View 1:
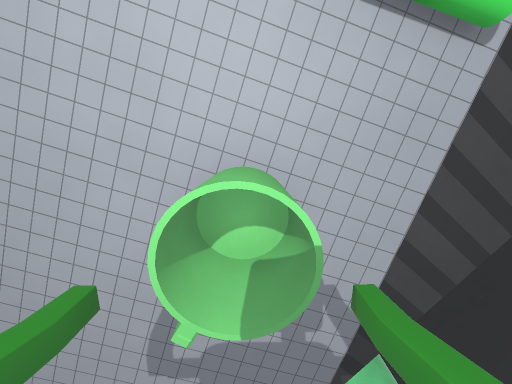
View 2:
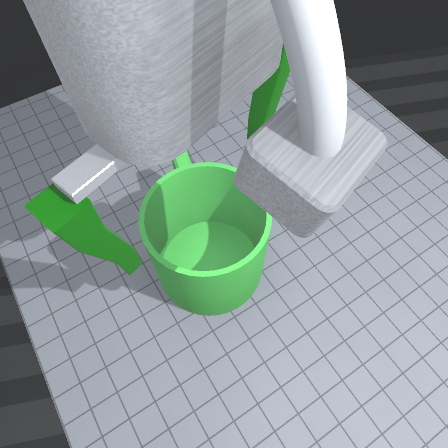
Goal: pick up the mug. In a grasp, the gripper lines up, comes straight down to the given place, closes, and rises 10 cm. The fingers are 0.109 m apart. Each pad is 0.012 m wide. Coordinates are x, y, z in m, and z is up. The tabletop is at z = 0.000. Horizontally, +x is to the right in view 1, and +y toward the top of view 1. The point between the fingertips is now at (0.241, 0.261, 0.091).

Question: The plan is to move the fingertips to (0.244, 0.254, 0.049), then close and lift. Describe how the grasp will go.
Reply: It's held firmly, and lifts cleanly.

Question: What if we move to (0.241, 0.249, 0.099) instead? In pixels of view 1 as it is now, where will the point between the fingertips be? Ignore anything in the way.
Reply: (225, 336)

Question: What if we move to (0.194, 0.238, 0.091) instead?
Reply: (123, 343)
